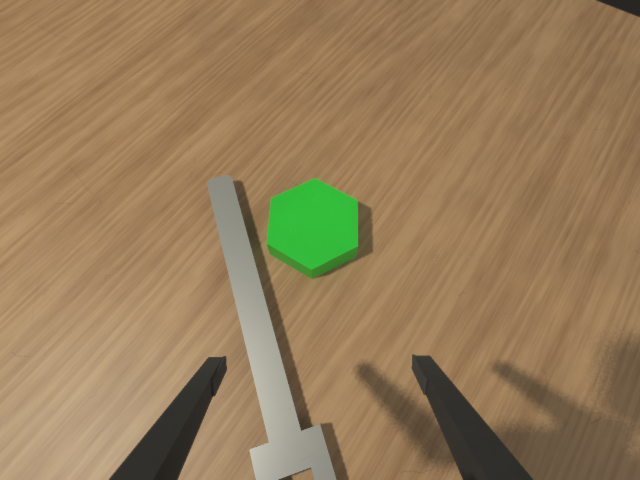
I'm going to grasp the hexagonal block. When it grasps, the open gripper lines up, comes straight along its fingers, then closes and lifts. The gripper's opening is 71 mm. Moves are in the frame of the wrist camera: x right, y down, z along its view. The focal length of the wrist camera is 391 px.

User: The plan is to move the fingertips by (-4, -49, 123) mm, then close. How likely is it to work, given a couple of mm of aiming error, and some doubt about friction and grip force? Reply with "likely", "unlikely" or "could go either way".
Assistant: likely

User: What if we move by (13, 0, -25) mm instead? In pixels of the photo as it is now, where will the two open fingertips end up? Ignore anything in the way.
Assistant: (249, 386) and (470, 385)

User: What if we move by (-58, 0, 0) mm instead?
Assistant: (75, 362) and (260, 361)
